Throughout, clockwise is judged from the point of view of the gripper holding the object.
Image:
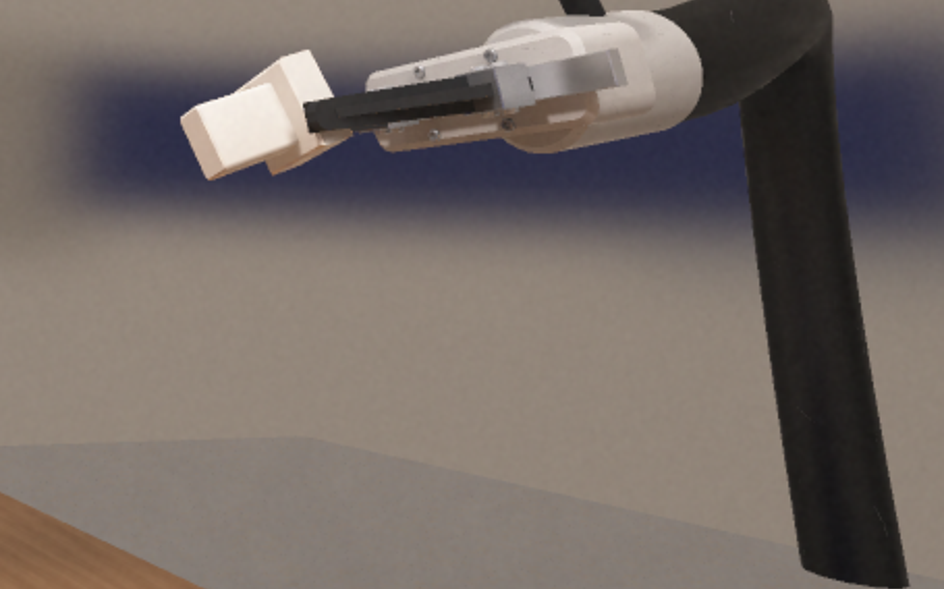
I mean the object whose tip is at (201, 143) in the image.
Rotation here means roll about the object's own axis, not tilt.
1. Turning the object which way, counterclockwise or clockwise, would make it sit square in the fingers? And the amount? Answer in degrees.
14° counterclockwise
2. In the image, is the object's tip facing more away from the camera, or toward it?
Toward
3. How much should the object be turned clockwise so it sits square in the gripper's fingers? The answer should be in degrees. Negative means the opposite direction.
-14
